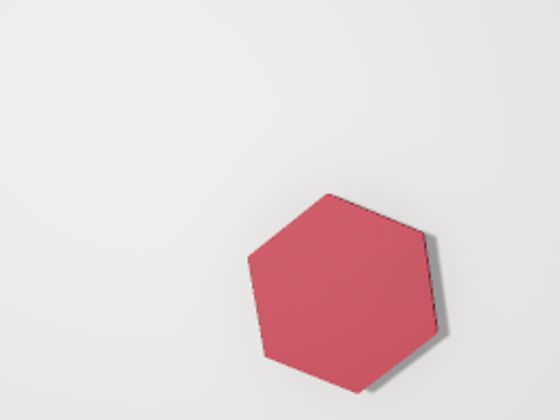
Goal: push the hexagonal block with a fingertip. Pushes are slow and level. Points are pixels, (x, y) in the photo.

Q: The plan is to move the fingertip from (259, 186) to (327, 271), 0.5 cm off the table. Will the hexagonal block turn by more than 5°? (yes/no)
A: no
